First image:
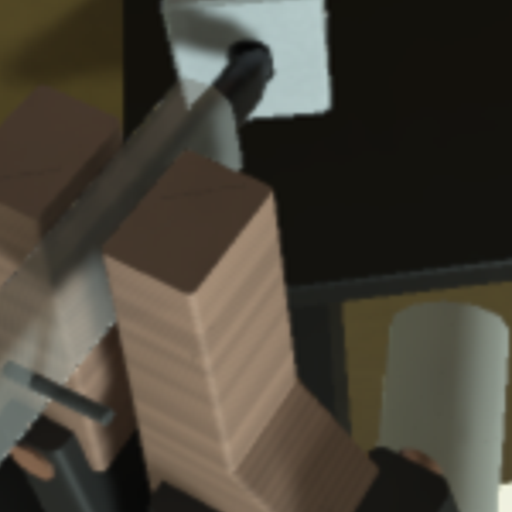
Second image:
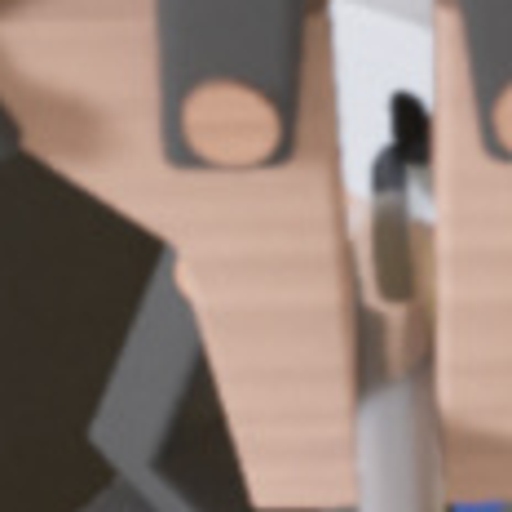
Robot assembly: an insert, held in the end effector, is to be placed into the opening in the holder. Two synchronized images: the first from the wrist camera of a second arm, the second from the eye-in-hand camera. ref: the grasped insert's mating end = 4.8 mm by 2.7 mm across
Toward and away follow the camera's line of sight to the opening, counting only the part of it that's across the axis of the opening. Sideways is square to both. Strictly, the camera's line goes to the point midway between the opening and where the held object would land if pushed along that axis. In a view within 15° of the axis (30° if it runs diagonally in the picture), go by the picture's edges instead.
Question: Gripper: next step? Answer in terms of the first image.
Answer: Swing the insert's back end 32 degrees right and 5 degrees to the far side, pivoting on its tip. Roll it 2 degrees clockwise, as seen from its back end. Move the insert 1 mm left and 2 mm to the far side. Then guide it straight in.

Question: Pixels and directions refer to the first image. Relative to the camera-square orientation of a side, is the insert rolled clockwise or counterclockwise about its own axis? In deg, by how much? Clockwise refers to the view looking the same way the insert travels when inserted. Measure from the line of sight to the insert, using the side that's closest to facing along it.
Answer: counterclockwise, 35 degrees

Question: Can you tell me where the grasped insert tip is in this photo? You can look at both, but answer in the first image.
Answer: (263, 60)

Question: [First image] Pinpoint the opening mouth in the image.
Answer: (250, 64)

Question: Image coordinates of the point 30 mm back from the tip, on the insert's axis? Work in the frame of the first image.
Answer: (41, 325)

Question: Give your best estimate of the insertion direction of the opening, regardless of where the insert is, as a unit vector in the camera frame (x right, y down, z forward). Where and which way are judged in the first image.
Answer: [-0.01, -0.88, 0.48]

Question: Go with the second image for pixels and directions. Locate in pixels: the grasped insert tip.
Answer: (388, 155)

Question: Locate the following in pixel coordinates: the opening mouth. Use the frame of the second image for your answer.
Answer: (410, 128)

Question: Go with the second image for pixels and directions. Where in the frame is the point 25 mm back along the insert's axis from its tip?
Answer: (400, 442)

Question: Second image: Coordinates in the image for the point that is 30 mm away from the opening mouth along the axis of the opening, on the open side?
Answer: (175, 401)

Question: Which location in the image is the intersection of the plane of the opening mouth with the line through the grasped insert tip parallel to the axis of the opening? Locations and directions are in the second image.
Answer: (397, 145)

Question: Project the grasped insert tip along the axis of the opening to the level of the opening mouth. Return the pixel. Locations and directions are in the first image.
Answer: (262, 49)

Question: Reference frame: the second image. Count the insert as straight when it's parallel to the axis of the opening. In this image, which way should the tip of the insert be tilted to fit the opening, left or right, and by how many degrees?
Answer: Right, 29 degrees

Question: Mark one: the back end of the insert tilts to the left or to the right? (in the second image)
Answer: right
